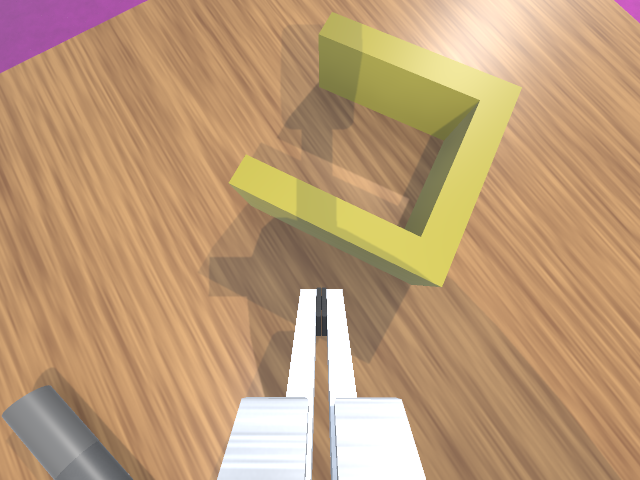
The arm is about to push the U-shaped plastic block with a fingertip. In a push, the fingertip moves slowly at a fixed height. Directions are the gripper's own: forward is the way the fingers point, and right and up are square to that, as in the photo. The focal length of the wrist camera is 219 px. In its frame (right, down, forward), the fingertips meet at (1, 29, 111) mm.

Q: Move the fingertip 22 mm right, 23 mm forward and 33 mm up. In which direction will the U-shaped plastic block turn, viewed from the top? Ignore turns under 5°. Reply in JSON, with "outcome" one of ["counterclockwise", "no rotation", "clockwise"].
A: {"outcome": "no rotation"}

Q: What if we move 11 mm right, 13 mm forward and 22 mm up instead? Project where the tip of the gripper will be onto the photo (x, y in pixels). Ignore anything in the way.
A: (342, 246)

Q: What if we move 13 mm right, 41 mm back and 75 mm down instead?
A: (347, 477)

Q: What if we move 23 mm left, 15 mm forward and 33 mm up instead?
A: (276, 224)

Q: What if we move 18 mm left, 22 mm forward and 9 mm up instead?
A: (289, 260)

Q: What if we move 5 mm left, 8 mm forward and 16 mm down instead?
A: (312, 310)
